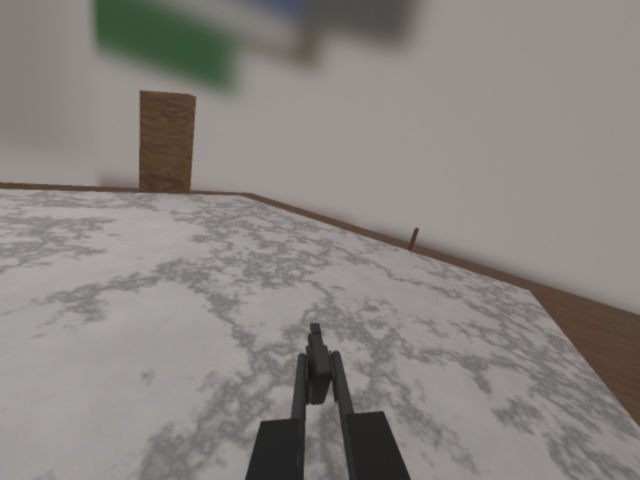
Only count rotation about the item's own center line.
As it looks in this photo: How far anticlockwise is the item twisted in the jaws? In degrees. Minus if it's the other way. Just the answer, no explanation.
-11
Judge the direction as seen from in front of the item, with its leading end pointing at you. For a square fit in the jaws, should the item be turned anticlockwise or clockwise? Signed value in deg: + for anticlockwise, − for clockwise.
-11
